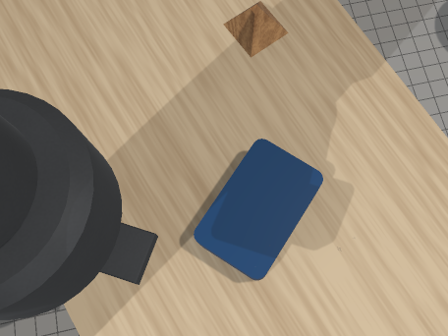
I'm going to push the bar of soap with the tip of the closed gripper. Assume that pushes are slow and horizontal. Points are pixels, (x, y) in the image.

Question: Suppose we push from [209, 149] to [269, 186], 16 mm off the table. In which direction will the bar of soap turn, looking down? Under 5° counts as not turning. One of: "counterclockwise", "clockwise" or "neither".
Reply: clockwise
